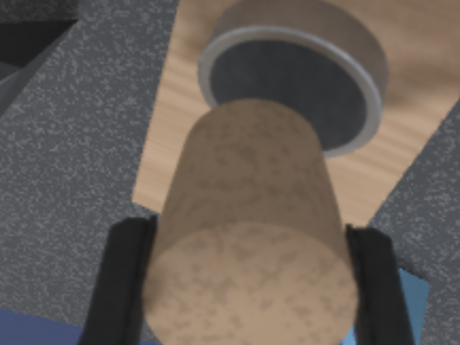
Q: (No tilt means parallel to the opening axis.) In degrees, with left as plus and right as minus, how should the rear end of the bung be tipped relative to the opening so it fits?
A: +12°
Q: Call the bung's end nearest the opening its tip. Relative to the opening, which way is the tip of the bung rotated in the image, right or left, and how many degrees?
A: Left, 12 degrees
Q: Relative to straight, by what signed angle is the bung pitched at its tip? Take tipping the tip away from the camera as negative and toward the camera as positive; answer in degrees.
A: -17°
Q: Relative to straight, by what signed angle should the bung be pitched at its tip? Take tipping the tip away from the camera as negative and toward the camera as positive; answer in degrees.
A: +17°
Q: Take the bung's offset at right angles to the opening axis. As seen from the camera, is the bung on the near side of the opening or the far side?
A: far
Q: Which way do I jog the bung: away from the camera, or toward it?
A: toward
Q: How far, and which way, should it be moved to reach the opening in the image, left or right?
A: 2.3 mm right
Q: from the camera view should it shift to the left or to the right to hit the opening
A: to the right
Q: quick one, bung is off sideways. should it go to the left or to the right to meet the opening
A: to the right
